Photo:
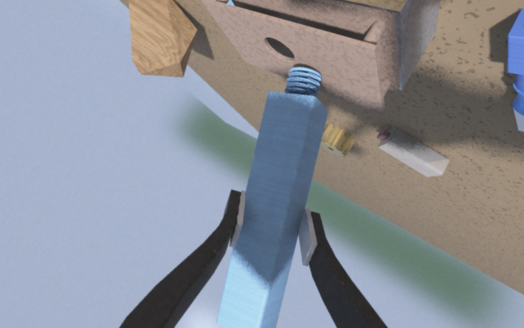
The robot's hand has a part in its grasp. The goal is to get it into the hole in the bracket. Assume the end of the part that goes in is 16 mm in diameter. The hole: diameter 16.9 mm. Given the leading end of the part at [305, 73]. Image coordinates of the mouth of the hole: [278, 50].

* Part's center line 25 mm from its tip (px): [293, 123]
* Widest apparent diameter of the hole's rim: 35 px
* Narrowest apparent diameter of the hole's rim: 14 px
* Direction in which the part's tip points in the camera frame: [0.24, -0.95, 0.18]
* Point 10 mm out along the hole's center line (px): [267, 66]
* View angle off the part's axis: 70 deg
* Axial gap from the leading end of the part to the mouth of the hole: 2.8 mm
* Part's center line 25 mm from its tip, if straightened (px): [277, 116]
